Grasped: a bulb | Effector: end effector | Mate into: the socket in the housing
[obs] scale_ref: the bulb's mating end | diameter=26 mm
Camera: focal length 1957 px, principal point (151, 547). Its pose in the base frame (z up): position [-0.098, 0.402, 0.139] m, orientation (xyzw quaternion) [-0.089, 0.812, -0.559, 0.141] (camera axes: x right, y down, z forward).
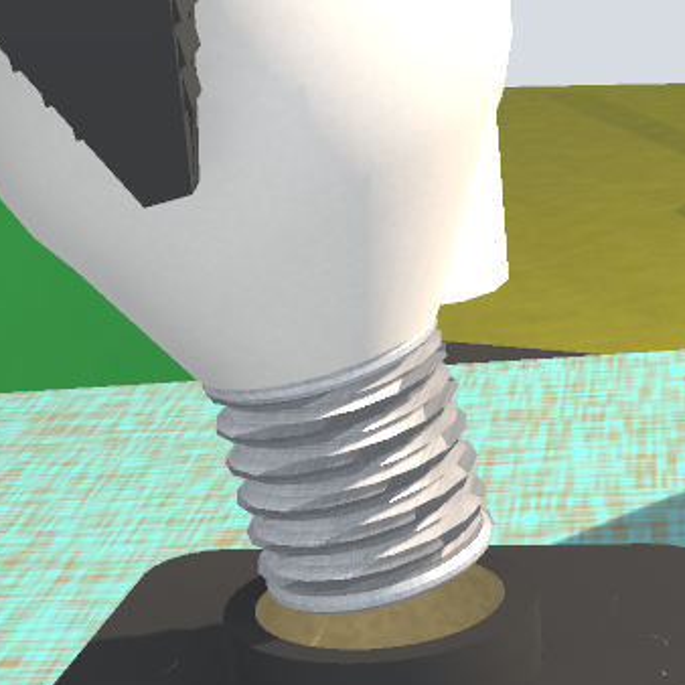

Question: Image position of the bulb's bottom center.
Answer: (380, 562)

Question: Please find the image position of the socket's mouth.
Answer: (378, 599)

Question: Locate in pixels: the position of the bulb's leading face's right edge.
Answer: (487, 534)

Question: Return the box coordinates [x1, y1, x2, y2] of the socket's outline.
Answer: [255, 554, 504, 649]

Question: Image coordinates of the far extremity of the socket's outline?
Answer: (374, 555)

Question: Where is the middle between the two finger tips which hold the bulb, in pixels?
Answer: (208, 125)

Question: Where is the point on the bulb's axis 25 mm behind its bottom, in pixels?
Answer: (318, 348)

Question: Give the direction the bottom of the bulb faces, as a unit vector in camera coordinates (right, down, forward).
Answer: [0.30, 0.89, 0.35]

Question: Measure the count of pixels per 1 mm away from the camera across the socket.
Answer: 3.5

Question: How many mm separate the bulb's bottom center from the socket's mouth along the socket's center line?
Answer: 2 mm

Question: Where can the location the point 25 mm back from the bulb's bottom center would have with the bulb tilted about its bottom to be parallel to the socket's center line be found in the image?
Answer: (358, 337)

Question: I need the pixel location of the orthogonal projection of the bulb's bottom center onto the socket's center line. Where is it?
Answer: (376, 579)

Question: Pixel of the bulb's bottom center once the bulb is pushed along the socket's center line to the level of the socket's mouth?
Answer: (382, 581)

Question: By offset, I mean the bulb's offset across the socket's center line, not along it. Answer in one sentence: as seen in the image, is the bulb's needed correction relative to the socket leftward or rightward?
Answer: Its needed correction is leftward.

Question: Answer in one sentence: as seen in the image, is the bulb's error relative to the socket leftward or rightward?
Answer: Its error is rightward.

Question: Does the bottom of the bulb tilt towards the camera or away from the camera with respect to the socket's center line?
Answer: away

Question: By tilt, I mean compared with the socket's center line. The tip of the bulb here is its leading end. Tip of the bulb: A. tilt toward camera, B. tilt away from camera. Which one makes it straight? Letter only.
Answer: A

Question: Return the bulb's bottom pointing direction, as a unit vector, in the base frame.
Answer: [-0.16, -0.08, -0.98]

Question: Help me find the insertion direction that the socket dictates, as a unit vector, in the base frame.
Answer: [0.00, 0.00, -1.00]

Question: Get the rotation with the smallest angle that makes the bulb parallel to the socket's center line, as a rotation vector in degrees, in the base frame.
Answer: [4, -9, 0]

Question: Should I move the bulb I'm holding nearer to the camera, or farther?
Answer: I should move it nearer.

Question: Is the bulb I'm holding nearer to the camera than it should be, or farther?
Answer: It's farther than it should be.
